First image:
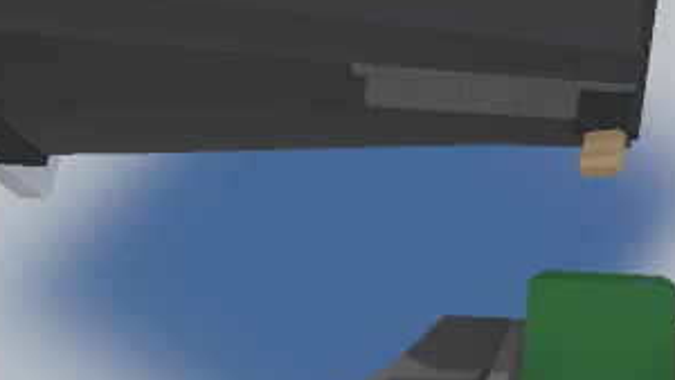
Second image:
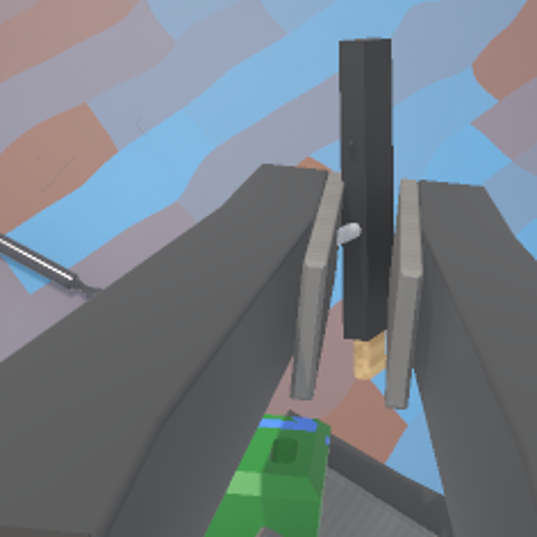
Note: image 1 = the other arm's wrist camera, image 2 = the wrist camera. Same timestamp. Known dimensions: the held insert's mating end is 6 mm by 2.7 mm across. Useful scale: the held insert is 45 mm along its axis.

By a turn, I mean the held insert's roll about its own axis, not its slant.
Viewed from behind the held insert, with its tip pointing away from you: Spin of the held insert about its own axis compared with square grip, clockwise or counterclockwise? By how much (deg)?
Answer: Clockwise, 26 degrees
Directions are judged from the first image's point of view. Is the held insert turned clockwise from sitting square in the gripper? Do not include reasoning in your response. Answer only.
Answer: No
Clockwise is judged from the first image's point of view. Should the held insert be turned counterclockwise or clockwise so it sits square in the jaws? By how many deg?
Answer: Clockwise, 26 degrees
